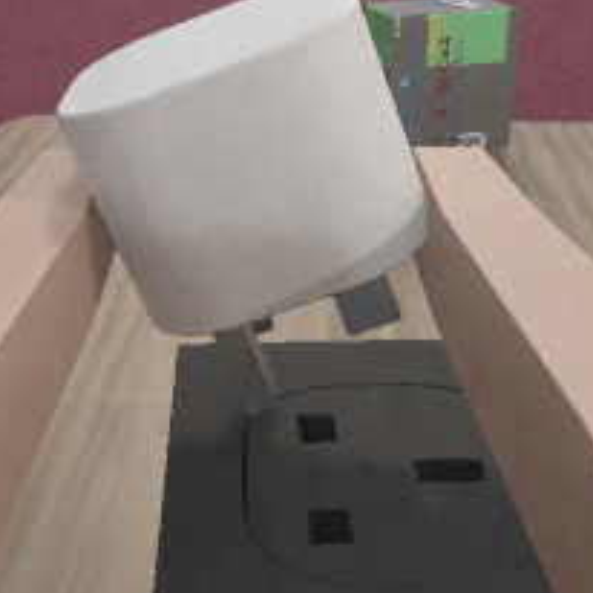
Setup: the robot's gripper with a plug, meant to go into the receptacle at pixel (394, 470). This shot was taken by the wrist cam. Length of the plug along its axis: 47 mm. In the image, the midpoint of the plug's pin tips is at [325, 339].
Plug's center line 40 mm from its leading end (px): [223, 86]
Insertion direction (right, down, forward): [0.01, 0.93, 0.36]
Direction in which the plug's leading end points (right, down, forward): [0.35, 0.87, 0.35]
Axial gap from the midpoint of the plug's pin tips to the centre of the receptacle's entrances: 11.1 mm
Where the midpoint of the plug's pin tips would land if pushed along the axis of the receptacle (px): [324, 407]
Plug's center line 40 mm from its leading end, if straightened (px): [329, 66]
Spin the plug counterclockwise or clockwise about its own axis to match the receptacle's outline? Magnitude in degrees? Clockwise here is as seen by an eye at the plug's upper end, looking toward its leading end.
Counterclockwise, 1 deg
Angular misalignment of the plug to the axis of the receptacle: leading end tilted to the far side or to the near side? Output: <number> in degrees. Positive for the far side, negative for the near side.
3
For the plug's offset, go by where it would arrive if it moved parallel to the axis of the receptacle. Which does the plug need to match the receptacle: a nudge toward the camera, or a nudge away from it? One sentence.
It needs a nudge toward the camera.
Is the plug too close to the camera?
No.
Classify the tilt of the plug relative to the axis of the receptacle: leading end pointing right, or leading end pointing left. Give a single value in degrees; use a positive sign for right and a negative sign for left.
20
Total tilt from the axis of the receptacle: 20 deg
